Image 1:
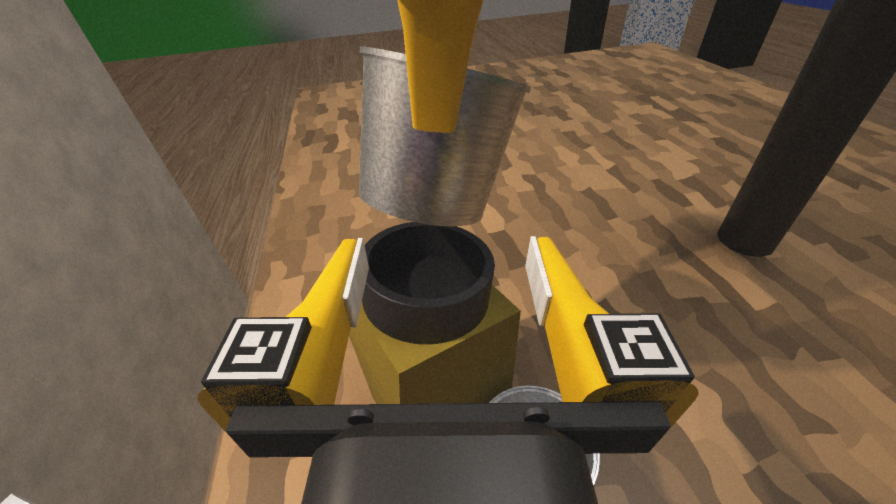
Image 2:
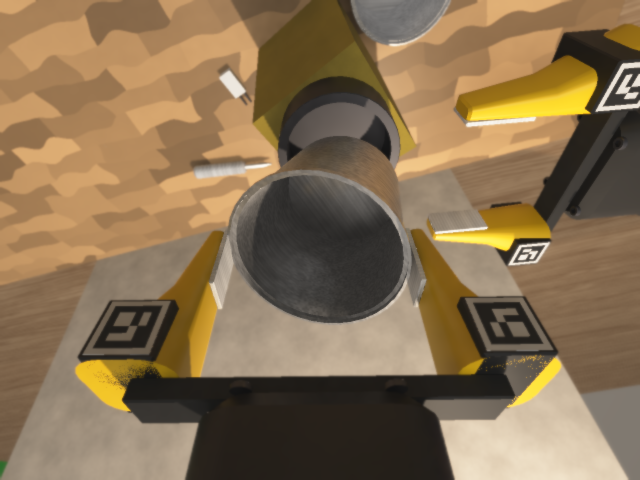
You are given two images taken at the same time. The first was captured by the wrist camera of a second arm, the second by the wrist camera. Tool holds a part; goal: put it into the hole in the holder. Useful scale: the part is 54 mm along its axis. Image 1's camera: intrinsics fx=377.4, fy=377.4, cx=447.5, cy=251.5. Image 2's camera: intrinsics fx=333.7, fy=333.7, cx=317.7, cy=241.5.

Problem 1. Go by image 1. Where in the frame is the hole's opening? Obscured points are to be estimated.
(427, 257)
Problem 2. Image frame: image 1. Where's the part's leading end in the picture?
(421, 201)
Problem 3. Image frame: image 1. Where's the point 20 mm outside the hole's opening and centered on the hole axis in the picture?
(428, 223)
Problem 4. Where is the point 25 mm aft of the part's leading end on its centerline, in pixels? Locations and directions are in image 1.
(432, 144)
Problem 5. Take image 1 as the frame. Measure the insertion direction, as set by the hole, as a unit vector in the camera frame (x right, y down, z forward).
[-0.06, 0.79, 0.61]
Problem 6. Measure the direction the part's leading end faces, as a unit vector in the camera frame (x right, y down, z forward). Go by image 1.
[-0.21, 0.89, 0.40]
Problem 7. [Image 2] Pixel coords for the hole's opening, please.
(338, 155)
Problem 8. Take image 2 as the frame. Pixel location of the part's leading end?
(341, 192)
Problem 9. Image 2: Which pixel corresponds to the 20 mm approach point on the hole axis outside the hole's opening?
(340, 175)
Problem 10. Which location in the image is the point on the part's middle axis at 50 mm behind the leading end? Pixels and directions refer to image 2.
(317, 252)
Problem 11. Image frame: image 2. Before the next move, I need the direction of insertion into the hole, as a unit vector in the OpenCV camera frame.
[-0.01, -0.68, 0.74]
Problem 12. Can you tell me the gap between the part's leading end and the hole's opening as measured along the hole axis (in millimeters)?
31 mm
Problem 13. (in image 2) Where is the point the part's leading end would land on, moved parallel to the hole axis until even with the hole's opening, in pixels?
(338, 160)
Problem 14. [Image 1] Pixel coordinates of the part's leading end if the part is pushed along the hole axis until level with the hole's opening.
(420, 256)
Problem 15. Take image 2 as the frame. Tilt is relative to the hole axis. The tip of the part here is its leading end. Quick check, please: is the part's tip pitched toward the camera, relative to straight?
No
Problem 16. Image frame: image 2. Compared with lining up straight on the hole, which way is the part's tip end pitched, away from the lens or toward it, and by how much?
Away from the lens, 10°
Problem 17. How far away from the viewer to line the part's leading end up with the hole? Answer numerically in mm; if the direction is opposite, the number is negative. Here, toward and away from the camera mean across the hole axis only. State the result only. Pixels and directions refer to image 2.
-3
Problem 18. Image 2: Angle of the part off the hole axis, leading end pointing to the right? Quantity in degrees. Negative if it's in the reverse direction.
12
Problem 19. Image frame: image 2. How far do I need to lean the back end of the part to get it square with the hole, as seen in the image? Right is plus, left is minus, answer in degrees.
12°
